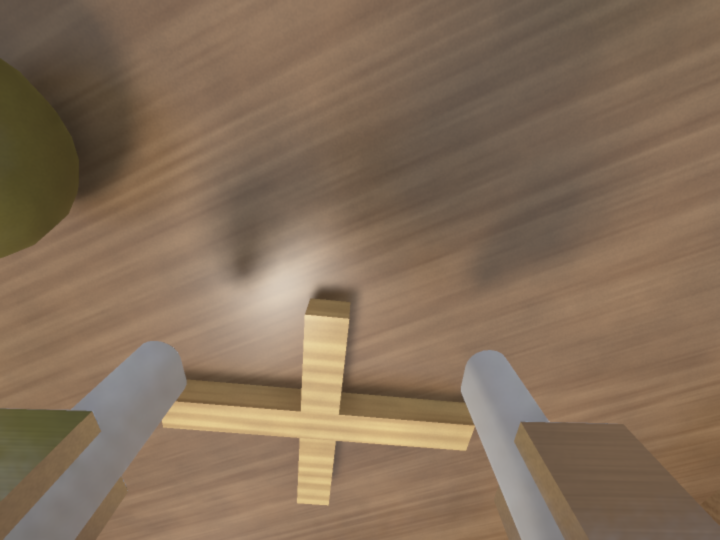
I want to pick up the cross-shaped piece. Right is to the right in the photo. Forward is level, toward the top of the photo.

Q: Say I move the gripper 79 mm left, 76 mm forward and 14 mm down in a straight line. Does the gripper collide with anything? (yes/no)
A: yes
